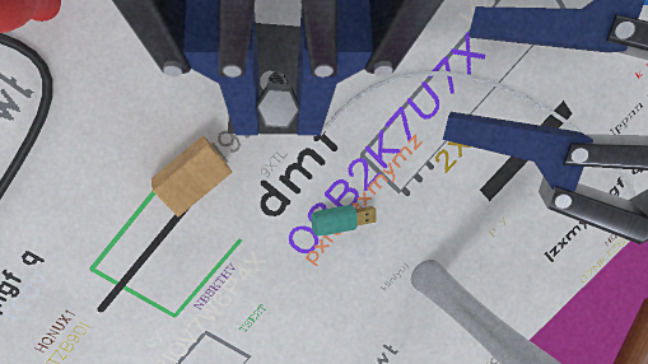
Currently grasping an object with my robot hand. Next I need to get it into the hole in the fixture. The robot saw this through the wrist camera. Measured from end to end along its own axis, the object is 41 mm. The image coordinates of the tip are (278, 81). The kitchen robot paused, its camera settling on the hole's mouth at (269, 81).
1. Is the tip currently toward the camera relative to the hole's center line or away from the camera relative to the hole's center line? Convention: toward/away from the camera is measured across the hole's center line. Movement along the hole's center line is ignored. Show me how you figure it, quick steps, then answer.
Tip at (278, 81), hole at (269, 81)
Gap along the axis ≈ 16.7 mm
Pushed straight in, it lands at (267, 77)
Its miss has a component of 3.7 px toward the camera
Scale that way ≈ 2.31 px/mm
Offset = 3.7 / 2.31 = 1.6 mm
Final answer: toward

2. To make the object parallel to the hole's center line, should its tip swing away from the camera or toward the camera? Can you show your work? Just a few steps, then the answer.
Tip at (278, 81)
30 mm back along its center line: (278, 100)
If it were straight, that would be at (301, 91)
The difference has a component of 17.3 px toward the camera
At about 2.85 px/mm, that's 17.3 / 2.85 = 6.1 mm
Its tail end leans asin(6.1 / 30) = 12° that way, so its tip points away from the camera
Final answer: toward

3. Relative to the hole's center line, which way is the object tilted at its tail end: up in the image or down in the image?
down

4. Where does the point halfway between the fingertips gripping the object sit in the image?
(278, 106)

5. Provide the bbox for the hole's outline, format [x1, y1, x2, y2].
[260, 70, 279, 91]

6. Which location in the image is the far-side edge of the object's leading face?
(286, 86)

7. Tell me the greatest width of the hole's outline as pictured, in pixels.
21 px

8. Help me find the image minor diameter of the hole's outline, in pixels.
19 px

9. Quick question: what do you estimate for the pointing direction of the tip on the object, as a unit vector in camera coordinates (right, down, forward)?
[0.00, -0.49, 0.87]
